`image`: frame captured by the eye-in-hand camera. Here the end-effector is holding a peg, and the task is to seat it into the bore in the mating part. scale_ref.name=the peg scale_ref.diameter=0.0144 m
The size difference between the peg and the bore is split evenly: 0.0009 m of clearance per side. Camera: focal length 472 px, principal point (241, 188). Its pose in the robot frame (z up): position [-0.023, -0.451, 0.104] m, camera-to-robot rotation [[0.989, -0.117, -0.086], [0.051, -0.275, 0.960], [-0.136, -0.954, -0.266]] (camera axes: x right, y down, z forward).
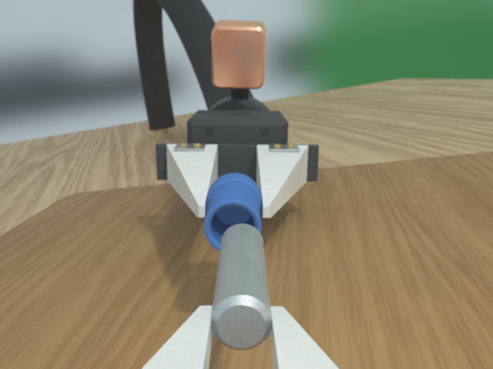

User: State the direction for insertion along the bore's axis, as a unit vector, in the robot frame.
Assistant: [-0.05, 1.00, -0.01]

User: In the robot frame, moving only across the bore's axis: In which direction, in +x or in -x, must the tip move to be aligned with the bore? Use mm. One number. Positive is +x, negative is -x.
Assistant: -3.3

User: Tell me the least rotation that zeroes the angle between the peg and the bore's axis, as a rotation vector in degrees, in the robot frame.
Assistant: [0, 0, 0]

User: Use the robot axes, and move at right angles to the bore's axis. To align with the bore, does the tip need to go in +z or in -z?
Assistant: +z

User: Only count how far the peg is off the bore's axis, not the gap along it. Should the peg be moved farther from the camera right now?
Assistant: No

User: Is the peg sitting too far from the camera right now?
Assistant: Yes

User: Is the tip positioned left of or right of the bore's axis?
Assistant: Right

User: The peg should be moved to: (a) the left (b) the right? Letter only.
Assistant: a

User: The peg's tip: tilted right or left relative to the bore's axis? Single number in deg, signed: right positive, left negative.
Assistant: 0

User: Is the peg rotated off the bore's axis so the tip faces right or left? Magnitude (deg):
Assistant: 0°

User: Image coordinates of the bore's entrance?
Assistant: (232, 227)

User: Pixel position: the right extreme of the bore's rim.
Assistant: (254, 228)

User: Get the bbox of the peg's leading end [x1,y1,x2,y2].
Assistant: [225, 226, 258, 257]

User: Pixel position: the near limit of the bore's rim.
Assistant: (233, 206)

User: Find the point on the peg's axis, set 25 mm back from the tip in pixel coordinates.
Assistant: (241, 273)

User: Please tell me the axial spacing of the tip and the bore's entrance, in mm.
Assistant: 10.5

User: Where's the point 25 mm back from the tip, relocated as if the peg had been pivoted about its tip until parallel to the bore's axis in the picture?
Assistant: (241, 273)

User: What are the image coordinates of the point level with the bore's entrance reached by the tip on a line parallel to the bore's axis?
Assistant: (242, 231)
